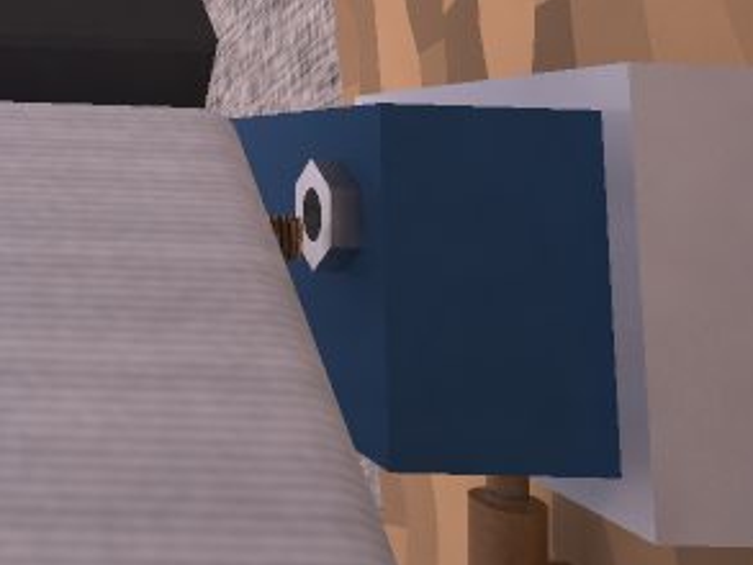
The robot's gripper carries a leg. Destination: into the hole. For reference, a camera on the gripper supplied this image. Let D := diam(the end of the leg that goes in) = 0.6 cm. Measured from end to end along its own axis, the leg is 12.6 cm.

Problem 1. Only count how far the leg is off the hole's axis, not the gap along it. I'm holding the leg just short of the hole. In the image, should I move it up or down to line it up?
up

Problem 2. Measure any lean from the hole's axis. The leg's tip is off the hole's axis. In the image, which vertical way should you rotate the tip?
Up

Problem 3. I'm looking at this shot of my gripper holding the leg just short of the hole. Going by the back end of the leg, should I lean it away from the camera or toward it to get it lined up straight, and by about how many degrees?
Toward the camera, 11°

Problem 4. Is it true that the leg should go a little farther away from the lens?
Yes

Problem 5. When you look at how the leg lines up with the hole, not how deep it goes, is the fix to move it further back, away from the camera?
Yes
